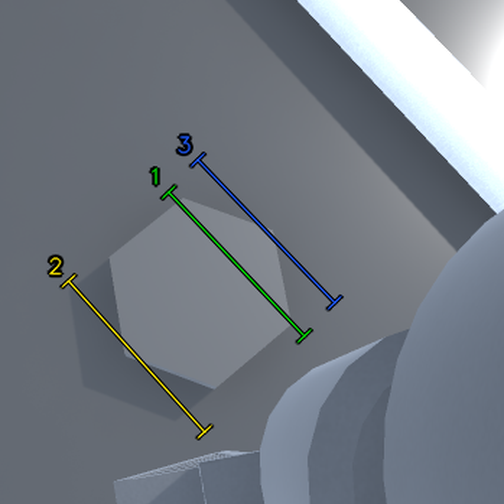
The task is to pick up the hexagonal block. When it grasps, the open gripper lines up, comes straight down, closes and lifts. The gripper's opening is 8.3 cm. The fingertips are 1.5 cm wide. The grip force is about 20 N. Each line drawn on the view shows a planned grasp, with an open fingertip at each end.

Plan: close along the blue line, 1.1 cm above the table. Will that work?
No
